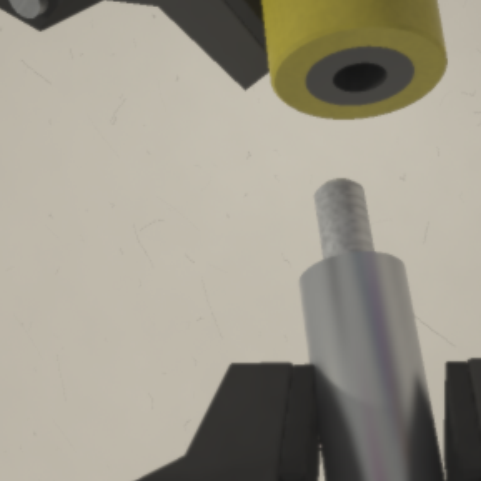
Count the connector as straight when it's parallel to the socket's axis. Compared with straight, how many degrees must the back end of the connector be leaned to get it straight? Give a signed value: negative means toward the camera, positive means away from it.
+7°

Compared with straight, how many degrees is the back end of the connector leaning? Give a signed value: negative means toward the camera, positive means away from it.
-7°

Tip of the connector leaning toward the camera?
No

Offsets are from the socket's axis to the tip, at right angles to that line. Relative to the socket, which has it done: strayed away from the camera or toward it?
away

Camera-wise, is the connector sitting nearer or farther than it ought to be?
farther

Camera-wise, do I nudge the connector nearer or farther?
nearer

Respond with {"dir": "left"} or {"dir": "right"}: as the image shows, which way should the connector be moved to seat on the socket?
{"dir": "right"}

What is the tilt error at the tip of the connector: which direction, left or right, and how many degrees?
Left, 2°
